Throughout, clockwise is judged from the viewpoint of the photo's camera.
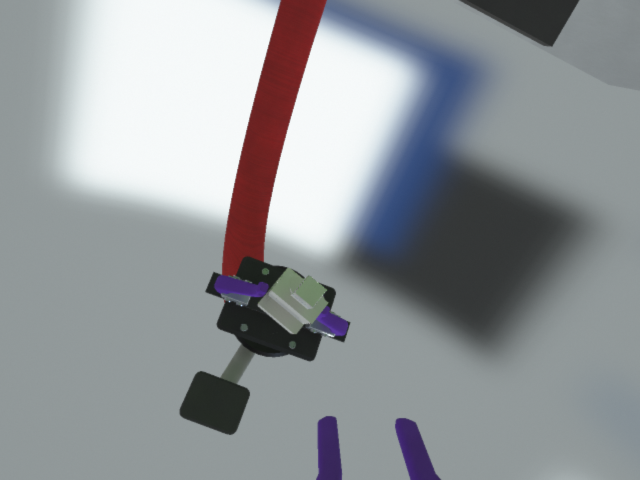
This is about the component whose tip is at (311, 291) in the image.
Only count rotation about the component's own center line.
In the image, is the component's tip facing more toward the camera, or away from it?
Toward

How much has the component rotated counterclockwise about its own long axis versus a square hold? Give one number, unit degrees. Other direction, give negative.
-19

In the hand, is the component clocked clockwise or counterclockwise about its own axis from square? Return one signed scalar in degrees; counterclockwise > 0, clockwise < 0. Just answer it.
-19
